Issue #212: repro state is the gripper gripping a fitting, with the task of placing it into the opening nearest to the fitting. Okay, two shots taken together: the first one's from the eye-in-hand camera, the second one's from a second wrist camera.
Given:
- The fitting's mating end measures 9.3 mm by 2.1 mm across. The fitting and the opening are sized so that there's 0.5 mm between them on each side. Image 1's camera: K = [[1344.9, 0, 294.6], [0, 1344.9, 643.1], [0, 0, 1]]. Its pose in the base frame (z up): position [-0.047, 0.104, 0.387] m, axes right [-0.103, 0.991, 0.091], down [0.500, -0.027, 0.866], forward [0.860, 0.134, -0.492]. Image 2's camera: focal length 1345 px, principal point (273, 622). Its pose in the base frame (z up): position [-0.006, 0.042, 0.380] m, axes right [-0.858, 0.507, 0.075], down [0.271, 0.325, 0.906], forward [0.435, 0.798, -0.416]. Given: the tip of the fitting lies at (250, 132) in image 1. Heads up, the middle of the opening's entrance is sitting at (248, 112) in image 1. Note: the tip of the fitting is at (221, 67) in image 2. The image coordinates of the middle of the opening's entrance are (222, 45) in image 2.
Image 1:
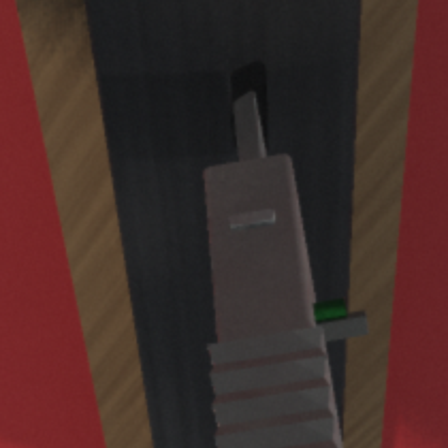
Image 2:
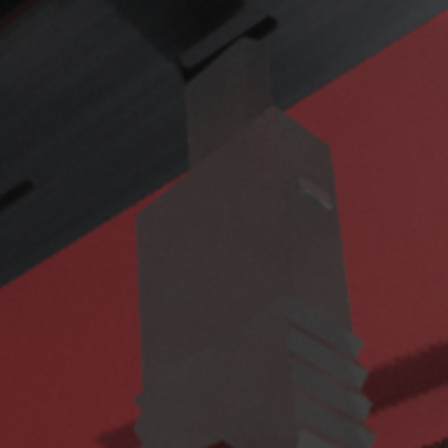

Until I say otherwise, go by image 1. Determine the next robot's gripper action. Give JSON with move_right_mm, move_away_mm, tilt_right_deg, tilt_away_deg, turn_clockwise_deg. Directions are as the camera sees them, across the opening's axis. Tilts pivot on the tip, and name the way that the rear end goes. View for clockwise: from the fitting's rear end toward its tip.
{"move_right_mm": 0.0, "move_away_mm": -0.3, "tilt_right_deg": 0, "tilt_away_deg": 0, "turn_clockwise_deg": 7}
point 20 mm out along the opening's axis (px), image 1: (266, 270)
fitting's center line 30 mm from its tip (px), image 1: (278, 385)
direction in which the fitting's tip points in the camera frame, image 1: [-0.09, -0.87, 0.49]
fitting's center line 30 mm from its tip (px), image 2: (243, 346)
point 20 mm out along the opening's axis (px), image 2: (236, 221)
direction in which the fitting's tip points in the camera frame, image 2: [-0.08, -0.91, 0.42]
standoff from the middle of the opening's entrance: 2.4 mm
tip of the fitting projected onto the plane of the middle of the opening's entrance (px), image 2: (219, 47)
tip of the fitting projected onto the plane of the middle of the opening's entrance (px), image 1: (248, 115)
